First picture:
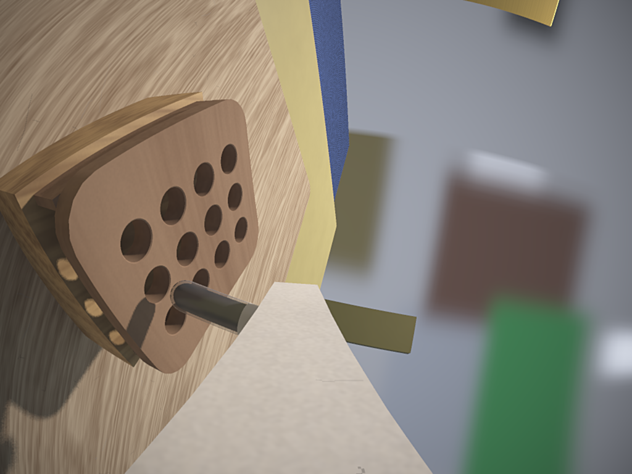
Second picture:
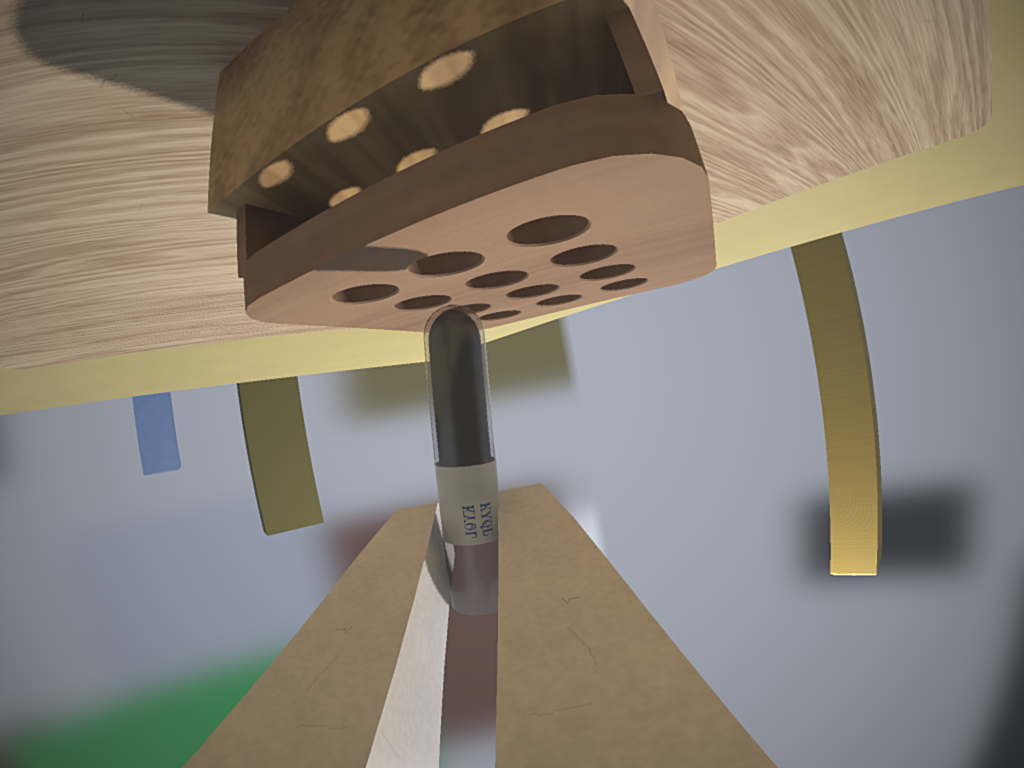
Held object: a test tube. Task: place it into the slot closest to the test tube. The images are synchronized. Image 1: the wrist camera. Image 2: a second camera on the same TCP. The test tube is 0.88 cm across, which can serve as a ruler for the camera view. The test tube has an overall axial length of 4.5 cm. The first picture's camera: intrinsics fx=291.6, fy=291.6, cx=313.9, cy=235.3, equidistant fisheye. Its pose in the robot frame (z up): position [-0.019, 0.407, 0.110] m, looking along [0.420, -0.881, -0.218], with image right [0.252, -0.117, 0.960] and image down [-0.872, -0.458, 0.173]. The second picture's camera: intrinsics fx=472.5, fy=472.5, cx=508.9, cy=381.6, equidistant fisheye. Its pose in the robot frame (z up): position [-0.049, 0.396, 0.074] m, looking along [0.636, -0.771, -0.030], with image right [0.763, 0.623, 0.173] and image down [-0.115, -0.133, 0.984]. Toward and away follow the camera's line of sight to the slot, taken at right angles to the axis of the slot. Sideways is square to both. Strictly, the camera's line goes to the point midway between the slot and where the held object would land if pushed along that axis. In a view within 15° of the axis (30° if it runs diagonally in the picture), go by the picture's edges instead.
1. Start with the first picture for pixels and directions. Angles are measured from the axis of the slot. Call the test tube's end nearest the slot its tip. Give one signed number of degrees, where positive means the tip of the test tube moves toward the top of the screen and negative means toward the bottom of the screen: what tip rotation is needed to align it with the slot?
-3
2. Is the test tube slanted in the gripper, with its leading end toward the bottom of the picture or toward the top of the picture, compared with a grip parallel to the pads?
Up
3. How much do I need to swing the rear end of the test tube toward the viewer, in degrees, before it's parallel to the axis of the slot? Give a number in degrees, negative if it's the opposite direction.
+4
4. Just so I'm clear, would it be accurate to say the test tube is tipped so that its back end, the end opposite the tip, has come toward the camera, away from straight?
No
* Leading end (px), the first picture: (173, 291)
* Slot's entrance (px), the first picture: (158, 285)
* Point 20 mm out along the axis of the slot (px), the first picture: (215, 304)
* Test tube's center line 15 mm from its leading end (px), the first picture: (219, 309)
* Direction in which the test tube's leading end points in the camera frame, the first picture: [-0.95, -0.25, 0.16]
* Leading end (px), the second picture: (451, 305)
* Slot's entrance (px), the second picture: (445, 265)
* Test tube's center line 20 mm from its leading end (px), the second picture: (463, 445)
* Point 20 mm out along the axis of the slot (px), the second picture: (468, 401)
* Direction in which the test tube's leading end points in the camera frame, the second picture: [-0.09, -1.00, 0.00]
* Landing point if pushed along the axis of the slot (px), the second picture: (445, 265)
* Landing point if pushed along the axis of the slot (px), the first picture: (158, 285)
